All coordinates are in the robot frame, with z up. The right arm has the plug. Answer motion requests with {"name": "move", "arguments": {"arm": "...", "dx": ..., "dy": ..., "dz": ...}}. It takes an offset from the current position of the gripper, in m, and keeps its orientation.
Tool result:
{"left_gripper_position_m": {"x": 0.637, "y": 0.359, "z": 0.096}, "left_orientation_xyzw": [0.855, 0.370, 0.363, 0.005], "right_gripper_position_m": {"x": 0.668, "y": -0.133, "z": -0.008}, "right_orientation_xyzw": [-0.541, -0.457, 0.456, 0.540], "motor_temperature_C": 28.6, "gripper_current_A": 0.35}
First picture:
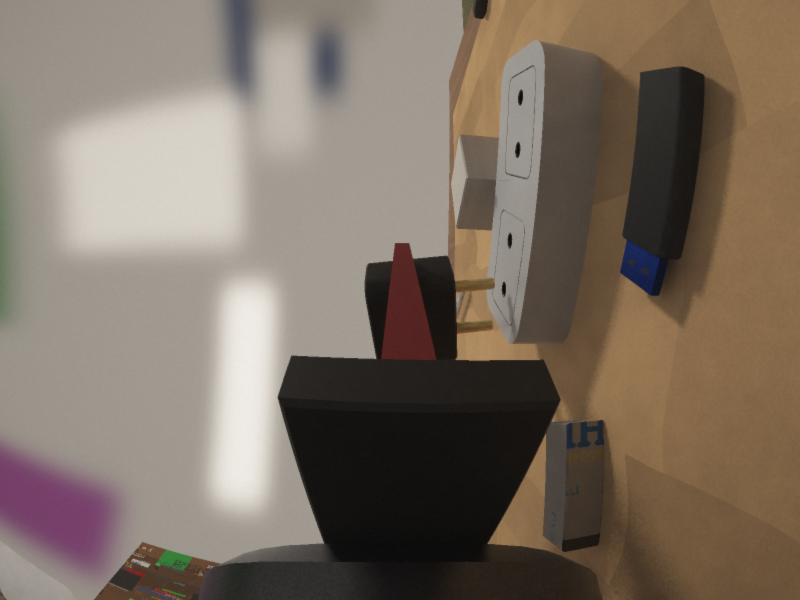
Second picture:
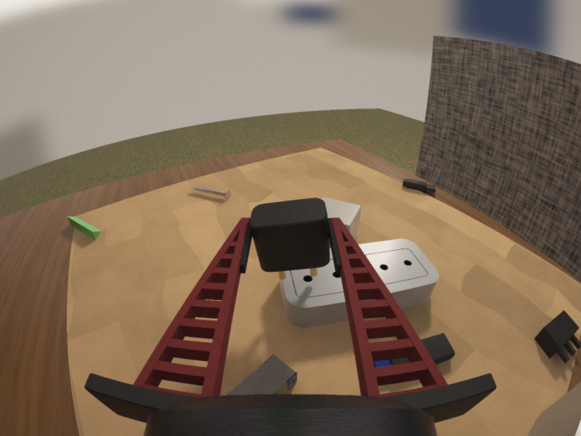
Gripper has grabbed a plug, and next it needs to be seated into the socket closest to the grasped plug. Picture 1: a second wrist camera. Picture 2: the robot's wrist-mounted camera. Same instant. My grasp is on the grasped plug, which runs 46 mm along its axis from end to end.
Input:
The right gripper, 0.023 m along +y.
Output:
{"name": "move", "arguments": {"arm": "right", "dx": 0.000, "dy": 0.023, "dz": 0.000}}
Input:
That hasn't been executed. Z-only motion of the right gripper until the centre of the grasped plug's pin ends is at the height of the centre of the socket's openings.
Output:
{"name": "move", "arguments": {"arm": "right", "dx": 0.000, "dy": 0.000, "dz": -0.004}}
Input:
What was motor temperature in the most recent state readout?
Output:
28.6 C
